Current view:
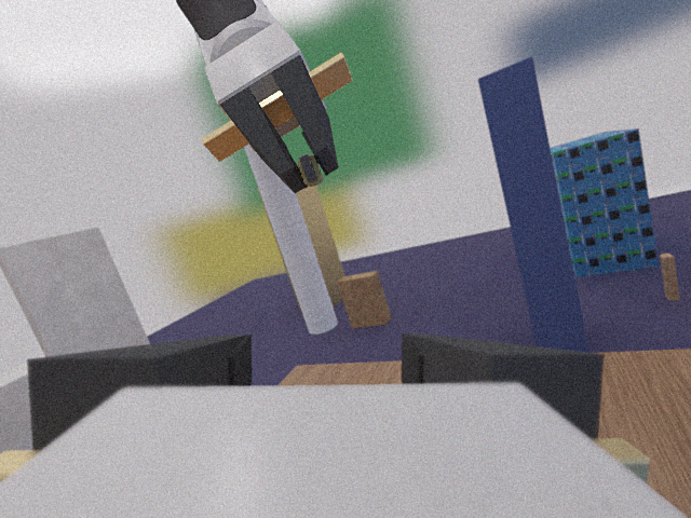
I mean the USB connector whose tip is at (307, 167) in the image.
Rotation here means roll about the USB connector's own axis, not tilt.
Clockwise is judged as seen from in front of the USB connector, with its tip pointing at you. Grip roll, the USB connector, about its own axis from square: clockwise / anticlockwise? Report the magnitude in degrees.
clockwise, 11 degrees
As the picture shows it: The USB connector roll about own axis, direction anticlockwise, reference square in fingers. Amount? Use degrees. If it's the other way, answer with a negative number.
-11
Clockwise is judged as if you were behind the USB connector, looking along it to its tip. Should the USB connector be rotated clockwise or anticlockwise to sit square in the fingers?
clockwise
